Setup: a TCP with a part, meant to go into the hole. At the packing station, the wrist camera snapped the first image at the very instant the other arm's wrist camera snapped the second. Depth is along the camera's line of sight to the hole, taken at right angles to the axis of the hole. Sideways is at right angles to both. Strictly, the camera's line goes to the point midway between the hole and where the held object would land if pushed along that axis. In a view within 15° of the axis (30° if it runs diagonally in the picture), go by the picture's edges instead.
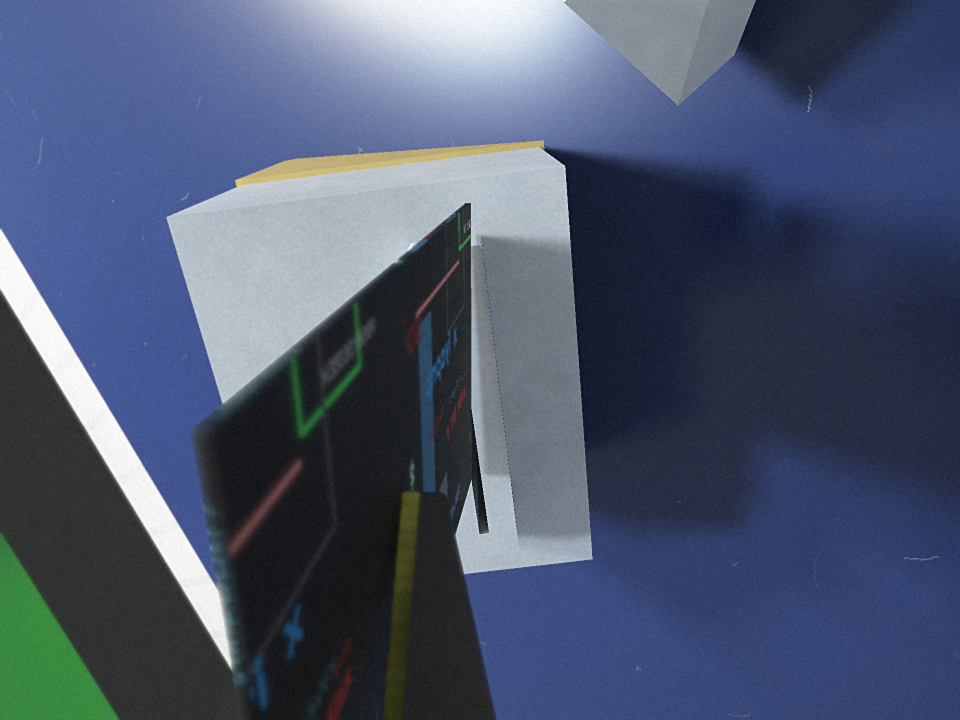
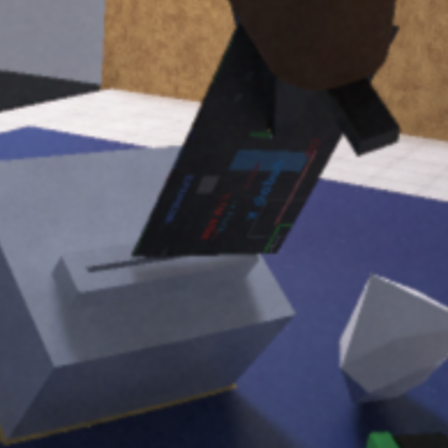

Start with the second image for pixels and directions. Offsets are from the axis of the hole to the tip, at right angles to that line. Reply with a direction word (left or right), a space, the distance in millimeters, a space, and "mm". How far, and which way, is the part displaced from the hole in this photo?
right 9.9 mm

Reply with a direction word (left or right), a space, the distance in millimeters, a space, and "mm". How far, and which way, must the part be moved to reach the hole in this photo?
left 9.9 mm

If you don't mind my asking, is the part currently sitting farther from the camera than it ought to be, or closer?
farther

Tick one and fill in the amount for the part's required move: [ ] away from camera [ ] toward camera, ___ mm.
Toward camera, 10.3 mm

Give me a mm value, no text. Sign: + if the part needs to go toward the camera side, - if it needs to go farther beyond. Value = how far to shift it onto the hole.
10.3

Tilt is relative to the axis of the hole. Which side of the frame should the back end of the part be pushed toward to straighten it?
Right

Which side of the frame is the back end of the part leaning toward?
Left

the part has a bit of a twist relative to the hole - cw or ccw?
cw

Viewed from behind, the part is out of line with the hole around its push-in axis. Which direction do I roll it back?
Counterclockwise

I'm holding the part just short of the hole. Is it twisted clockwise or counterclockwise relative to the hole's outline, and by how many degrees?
Clockwise, 7 degrees.

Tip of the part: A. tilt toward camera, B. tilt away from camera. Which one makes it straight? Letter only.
B
